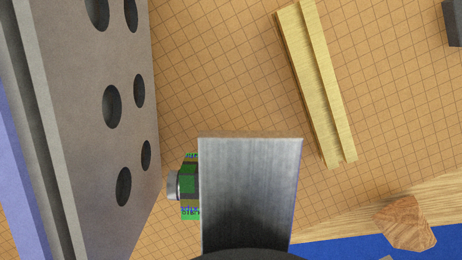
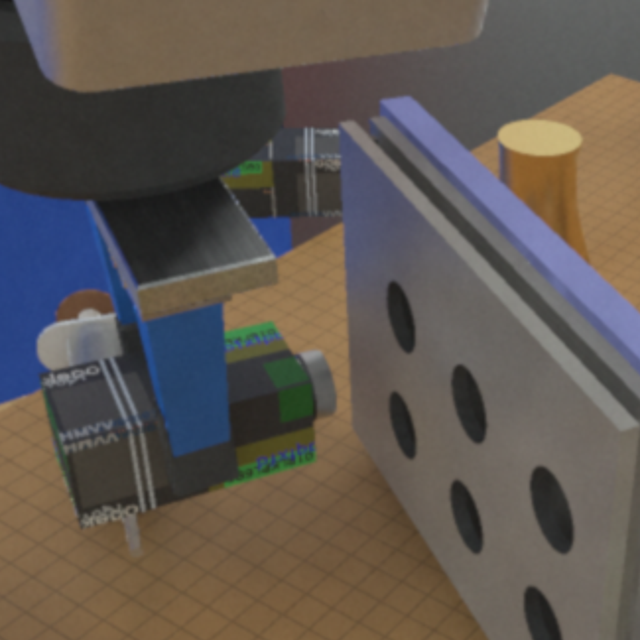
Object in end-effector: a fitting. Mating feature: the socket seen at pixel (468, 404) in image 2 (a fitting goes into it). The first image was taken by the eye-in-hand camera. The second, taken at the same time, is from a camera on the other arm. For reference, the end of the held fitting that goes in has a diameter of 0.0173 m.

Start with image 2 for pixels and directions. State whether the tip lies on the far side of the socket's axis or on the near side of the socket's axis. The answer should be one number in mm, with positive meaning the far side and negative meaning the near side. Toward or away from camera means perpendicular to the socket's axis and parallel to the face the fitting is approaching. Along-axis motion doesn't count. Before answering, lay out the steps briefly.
Image 2: tip at (325, 382), socket at (468, 404)
Image 1: tip at (169, 184), socket at (112, 107)
Let g be the gap along the axis, d the offset away from image 2's camera, and s the offset downward in image 2
s ≈ -13.5 mm
In image 2 it looks 32.6 mm out along the axis: 0.94 g + 0.35 d + 0.01 s = 32.6
In image 1 it looks 42.8 mm across the axis (down is positive): 0.59 d - 0.81 s = 42.8
Solving: g = 14.7 mm, d = 54.0 mm
Answer: +54.0
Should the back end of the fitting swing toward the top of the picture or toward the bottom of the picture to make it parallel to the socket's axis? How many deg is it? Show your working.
Tip at (325, 382)
50 mm back along its center line: (113, 436)
If it were straight, that would be at (113, 436)
The difference has a component of 0.0 px toward the top of the picture
At about 4.36 px/mm, that's 0.0 / 4.36 = 0.0 mm
Its back end leans asin(0.0 / 50) = 0° that way
Answer: 0°
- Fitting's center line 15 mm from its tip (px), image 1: (196, 185)
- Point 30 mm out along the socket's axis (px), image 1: (186, 108)
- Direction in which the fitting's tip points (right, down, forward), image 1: [-1.00, -0.02, -0.01]
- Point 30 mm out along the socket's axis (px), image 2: (334, 442)
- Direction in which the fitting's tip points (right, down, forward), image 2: [0.84, -0.22, 0.49]
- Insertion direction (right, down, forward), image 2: [0.84, -0.22, 0.49]
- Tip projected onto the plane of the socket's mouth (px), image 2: (381, 367)
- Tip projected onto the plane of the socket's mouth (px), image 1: (143, 184)
